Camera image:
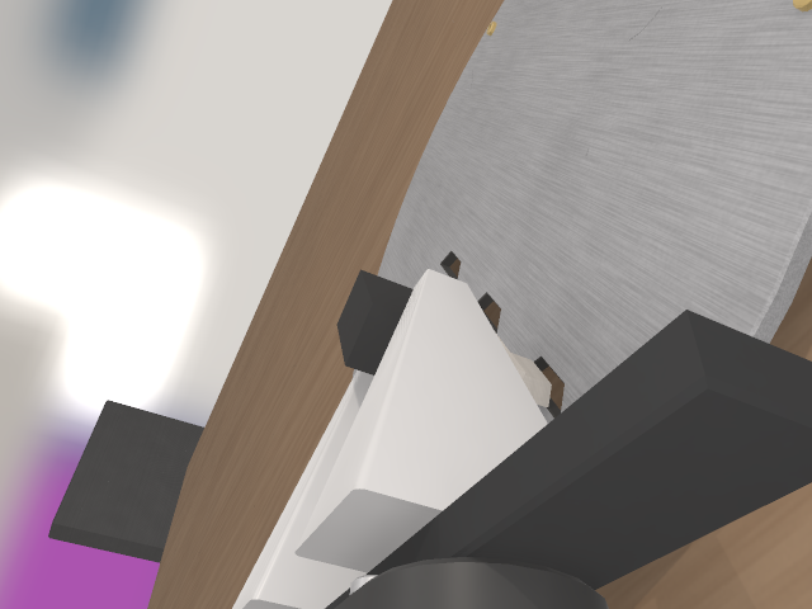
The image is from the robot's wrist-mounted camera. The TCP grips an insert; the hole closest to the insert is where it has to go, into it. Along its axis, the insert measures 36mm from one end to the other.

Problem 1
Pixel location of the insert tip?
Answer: (538, 380)
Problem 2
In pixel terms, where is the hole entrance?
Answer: (545, 382)
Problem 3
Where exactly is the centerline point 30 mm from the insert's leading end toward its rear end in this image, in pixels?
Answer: (384, 325)
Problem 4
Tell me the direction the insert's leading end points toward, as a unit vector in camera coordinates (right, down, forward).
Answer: [0.90, 0.33, 0.28]
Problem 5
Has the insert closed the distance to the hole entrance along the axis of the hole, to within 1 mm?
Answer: yes
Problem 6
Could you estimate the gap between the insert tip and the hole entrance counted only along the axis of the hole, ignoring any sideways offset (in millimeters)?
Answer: 0.2 mm
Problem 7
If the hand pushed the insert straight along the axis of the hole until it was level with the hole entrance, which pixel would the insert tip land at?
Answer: (538, 380)
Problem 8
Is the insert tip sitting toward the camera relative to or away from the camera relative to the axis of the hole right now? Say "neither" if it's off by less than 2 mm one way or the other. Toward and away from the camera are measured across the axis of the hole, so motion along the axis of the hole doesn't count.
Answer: away
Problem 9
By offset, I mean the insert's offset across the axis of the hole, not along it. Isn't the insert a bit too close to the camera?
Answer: No
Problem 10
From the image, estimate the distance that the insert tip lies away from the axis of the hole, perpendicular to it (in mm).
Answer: 2.5 mm
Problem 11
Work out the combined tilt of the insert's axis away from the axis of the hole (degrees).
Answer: 0°
